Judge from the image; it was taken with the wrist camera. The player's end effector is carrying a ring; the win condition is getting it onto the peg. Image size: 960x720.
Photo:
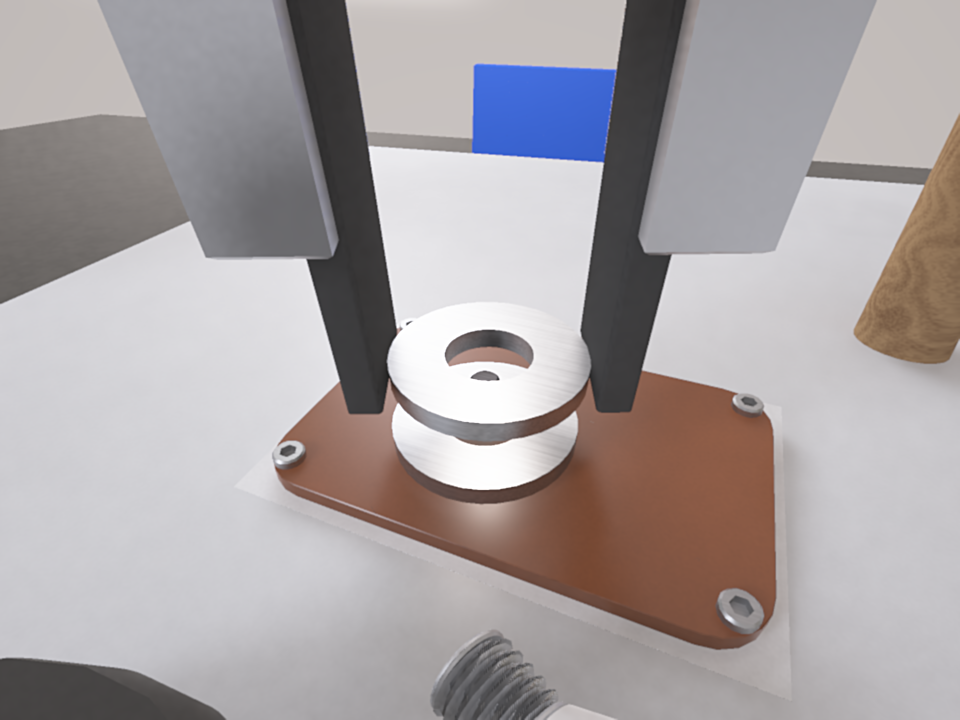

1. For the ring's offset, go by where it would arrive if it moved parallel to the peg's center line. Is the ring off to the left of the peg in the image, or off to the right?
It's off to the right.
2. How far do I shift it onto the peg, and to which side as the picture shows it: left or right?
0.8 mm to the left
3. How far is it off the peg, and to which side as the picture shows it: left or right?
0.8 mm to the right
